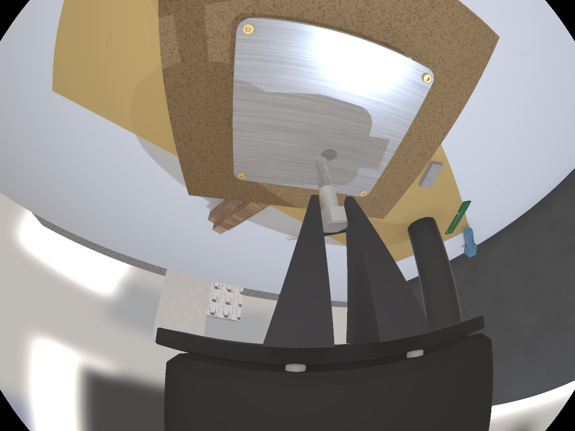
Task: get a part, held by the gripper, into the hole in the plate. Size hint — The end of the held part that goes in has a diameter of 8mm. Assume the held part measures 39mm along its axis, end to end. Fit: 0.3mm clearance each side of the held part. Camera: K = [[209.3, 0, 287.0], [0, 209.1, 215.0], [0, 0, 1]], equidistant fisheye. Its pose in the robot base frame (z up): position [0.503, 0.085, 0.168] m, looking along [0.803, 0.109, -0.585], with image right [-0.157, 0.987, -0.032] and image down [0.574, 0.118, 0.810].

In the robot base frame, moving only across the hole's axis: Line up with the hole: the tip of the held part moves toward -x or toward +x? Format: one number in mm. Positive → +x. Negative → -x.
+3.1
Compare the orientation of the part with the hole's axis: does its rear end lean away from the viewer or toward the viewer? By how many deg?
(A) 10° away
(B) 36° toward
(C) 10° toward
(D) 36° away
A
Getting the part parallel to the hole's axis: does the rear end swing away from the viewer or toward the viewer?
Toward
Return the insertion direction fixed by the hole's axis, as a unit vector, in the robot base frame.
[0.00, 0.00, -1.00]
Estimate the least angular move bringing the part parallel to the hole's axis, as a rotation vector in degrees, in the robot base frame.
[8, -8, 0]
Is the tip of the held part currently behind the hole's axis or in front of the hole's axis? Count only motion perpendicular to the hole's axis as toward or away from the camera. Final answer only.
In front
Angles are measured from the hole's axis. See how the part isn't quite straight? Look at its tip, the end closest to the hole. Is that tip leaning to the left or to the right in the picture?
Left
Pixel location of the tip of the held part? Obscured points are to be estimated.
(320, 161)
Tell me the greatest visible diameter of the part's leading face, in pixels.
14
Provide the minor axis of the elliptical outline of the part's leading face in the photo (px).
9
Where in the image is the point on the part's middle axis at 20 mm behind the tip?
(327, 191)
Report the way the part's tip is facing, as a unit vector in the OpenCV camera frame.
[-0.09, -0.89, 0.45]
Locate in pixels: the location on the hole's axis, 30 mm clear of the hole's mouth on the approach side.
(335, 193)
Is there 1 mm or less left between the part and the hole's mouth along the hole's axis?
No
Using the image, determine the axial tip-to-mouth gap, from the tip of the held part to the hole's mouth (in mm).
10.5
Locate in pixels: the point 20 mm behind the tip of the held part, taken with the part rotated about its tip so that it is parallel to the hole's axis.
(323, 187)
